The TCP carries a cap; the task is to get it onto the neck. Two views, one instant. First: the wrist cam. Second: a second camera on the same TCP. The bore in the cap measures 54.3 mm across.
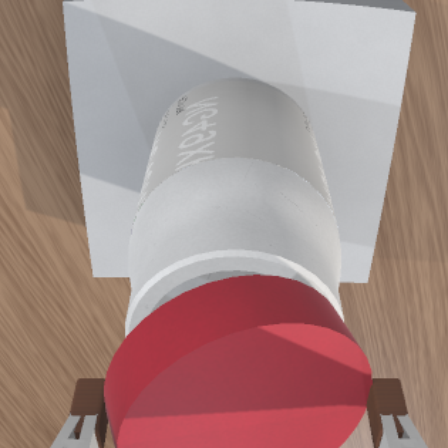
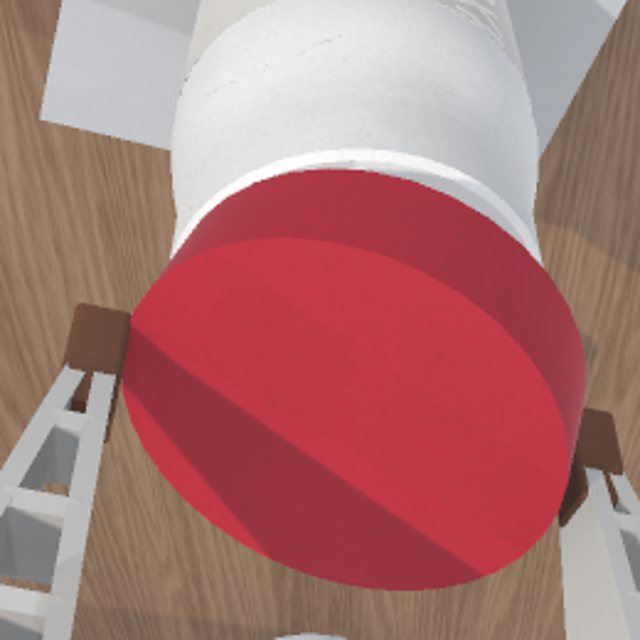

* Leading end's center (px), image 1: [228, 376]
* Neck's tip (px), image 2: [355, 308]
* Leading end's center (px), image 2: [369, 358]
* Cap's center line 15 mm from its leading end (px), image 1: [249, 426]
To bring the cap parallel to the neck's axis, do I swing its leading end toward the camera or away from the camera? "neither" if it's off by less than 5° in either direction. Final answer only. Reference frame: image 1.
neither
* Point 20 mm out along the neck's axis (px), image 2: [356, 419]
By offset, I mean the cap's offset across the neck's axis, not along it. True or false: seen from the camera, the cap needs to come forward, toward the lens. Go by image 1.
True
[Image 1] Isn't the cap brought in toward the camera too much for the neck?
No
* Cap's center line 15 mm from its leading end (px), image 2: [335, 434]
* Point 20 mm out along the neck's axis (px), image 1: [235, 407]
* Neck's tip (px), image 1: [234, 344]
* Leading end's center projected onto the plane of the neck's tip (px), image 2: [368, 306]
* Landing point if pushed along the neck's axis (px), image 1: [228, 346]
